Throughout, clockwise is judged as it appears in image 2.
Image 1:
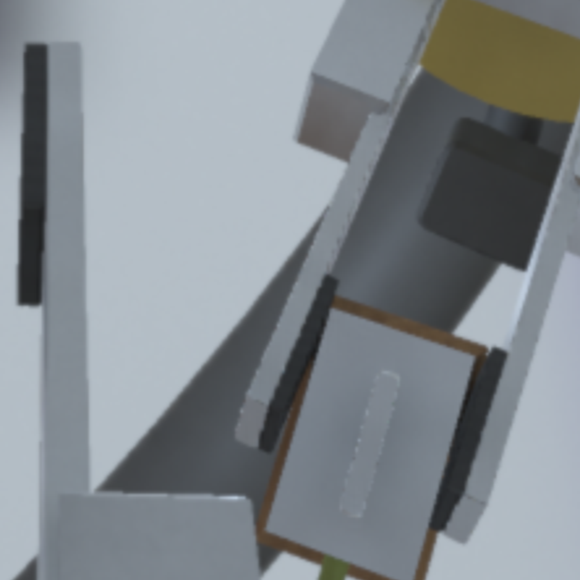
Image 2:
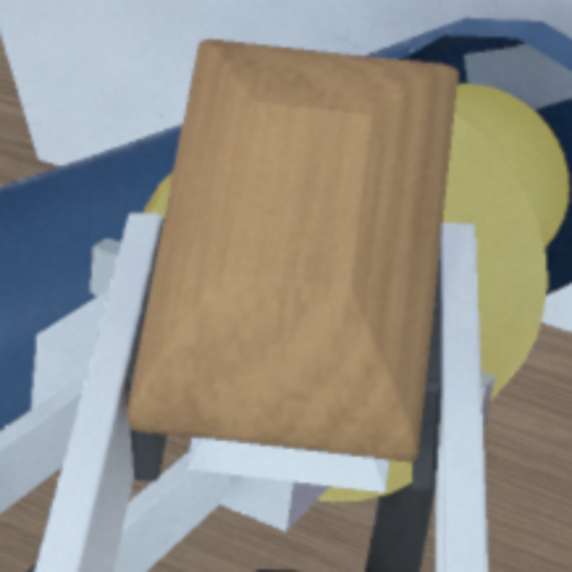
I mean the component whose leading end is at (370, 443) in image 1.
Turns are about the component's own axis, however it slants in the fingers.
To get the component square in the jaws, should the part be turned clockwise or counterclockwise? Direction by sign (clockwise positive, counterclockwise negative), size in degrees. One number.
-5
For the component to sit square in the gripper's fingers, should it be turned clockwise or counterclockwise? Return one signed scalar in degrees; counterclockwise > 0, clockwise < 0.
5
